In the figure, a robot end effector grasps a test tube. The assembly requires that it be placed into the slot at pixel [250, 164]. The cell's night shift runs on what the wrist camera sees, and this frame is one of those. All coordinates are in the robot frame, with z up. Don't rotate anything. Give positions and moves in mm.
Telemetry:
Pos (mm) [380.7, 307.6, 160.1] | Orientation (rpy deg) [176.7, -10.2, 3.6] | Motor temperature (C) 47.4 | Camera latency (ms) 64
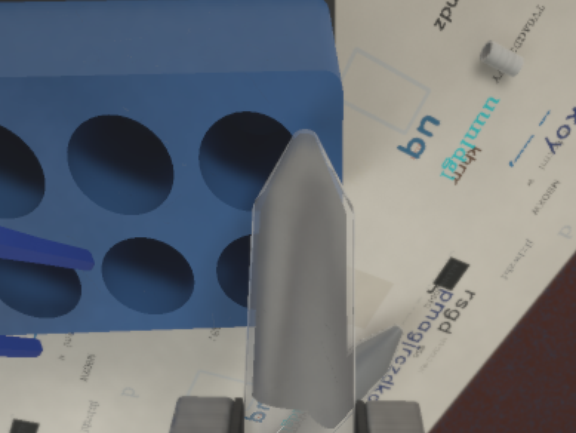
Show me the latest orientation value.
[176.7, -10.2, 3.6]
